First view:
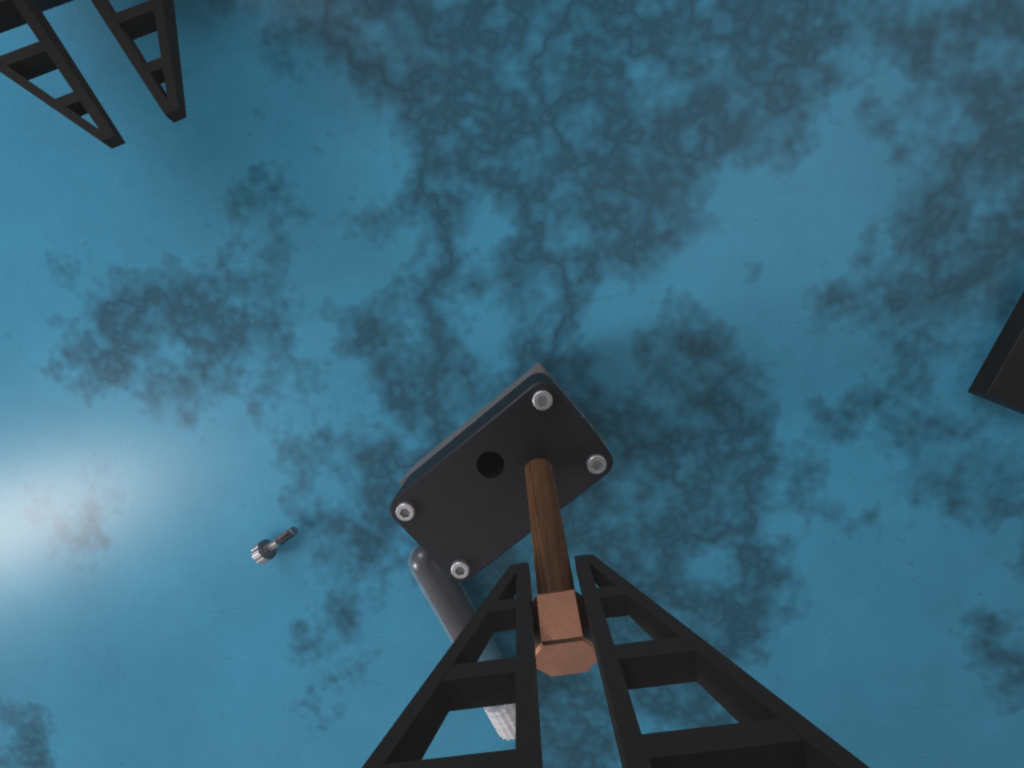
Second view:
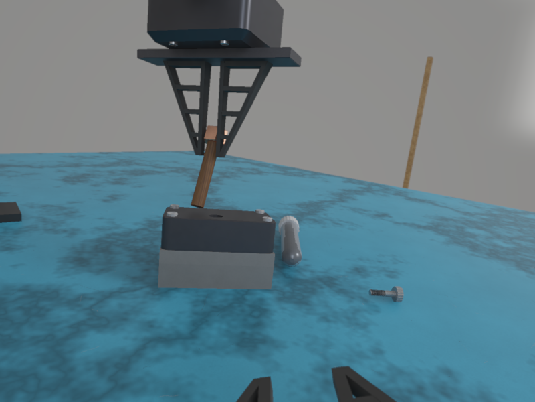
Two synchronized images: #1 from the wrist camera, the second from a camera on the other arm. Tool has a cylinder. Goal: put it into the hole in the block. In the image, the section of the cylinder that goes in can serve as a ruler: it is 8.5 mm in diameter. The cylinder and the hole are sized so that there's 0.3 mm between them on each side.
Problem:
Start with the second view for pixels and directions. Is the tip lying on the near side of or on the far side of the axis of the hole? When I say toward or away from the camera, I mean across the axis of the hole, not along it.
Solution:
far side
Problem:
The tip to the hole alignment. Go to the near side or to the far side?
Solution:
near side
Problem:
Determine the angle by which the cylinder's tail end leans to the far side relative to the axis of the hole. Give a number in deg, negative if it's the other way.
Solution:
19
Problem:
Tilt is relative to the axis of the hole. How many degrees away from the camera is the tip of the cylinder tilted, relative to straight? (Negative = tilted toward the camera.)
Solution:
-19°
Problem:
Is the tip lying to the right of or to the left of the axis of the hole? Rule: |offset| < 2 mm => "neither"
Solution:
left
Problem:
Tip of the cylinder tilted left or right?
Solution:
Left
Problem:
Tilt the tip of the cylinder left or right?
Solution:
Right
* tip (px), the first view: (538, 468)
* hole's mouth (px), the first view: (490, 464)
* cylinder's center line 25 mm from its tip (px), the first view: (548, 536)
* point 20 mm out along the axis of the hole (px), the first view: (485, 492)
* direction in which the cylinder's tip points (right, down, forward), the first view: [-0.04, -0.52, 0.86]
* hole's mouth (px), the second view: (215, 216)
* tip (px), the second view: (197, 206)
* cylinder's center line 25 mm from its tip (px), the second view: (206, 169)
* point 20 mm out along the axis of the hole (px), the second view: (218, 184)
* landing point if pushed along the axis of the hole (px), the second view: (196, 212)
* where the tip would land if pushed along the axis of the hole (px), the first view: (537, 464)
